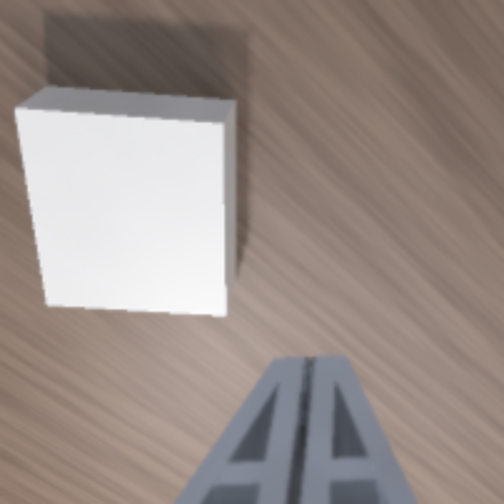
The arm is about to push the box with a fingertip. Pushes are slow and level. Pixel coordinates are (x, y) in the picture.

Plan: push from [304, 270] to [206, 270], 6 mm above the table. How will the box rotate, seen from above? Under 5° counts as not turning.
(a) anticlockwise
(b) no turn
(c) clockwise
c

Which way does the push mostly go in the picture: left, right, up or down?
left
